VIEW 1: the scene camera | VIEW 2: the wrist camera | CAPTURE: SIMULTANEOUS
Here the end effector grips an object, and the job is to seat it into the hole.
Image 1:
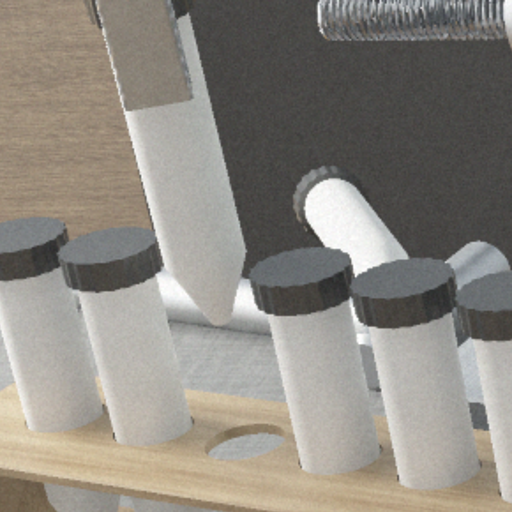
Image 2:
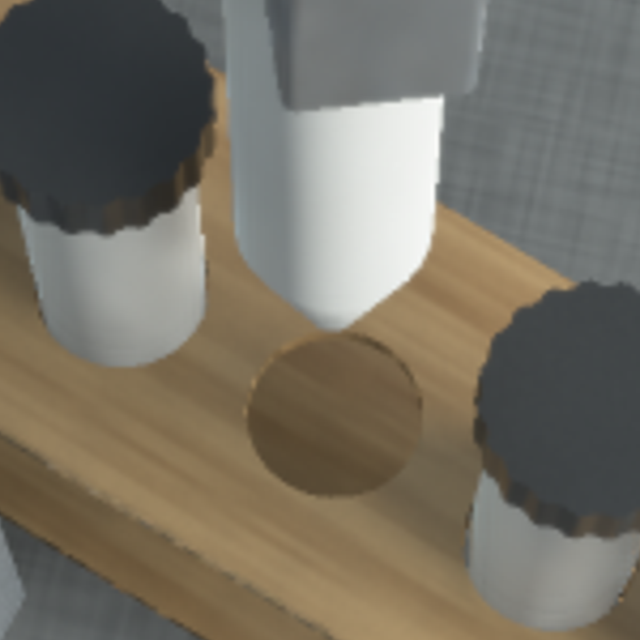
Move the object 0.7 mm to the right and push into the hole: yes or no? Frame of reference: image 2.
No. Tilt the object's rear end 8 deg toward the viewer, pivoting on its tip. Then make that move, and push it straight in.
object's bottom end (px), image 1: (221, 320)
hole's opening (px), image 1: (245, 441)
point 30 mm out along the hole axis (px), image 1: (214, 307)
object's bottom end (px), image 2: (332, 310)
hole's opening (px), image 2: (334, 413)
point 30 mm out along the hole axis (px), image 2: (341, 295)
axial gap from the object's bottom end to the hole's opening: 27.0 mm
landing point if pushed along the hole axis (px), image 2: (326, 415)
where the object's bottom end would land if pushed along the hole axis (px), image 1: (249, 440)
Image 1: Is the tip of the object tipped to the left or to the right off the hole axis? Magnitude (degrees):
right, 1 deg
